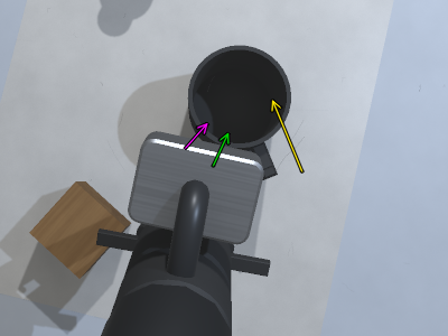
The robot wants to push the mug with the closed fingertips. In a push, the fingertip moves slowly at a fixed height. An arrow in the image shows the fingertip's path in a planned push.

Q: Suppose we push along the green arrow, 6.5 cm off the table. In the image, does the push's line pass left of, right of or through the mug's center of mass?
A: Through it

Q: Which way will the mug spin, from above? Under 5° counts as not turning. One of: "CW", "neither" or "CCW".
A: neither
